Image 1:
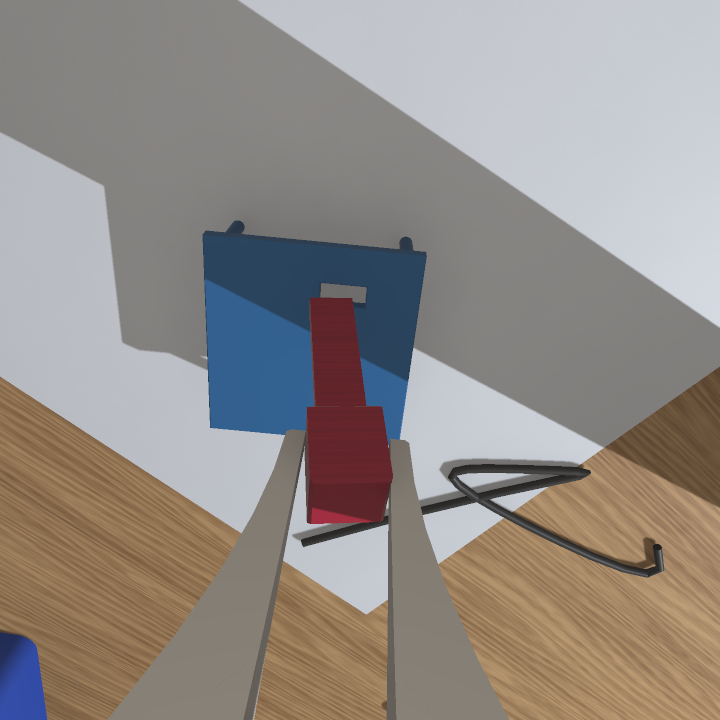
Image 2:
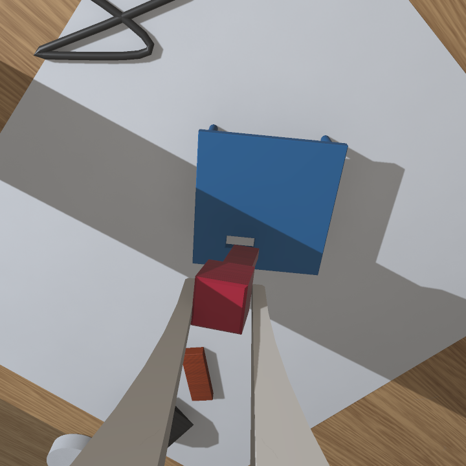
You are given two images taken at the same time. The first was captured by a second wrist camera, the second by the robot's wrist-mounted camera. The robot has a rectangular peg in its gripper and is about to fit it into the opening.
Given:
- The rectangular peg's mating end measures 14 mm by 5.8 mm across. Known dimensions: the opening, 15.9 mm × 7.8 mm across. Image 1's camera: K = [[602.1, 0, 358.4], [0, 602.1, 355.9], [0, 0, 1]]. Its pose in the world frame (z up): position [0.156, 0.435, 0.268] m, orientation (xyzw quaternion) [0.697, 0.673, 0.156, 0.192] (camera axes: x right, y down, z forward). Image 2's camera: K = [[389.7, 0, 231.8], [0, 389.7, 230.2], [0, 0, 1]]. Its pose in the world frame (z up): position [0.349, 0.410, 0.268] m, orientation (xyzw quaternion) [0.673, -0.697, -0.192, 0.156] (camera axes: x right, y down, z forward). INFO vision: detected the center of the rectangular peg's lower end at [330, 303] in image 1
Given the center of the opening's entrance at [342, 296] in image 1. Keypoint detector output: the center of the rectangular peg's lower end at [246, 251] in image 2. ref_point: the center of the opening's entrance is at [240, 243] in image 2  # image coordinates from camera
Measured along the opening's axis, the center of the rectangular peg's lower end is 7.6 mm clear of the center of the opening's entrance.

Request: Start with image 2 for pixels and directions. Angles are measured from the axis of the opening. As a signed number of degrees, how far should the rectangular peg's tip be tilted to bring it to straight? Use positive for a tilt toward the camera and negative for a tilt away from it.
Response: +15.9°

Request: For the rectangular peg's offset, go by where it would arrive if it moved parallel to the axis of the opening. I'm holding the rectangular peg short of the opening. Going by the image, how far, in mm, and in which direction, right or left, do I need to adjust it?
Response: 4 mm, left

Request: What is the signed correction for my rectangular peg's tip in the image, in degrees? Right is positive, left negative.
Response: -7.7°
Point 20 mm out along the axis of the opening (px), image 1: [338, 320]
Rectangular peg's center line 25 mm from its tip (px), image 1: [335, 355]
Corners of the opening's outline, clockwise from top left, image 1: [320, 283], [366, 287], [364, 308], [319, 304]
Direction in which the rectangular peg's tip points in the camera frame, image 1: [-0.09, -0.70, 0.71]
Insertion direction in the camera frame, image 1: [0.04, -0.48, 0.88]
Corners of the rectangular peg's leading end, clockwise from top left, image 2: [235, 245], [258, 248], [257, 257], [234, 253]
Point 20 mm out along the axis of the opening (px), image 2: [239, 262]
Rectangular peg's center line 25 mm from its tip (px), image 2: [239, 264]
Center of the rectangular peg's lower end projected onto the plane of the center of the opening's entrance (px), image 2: [246, 244]
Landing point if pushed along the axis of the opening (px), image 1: [332, 294]
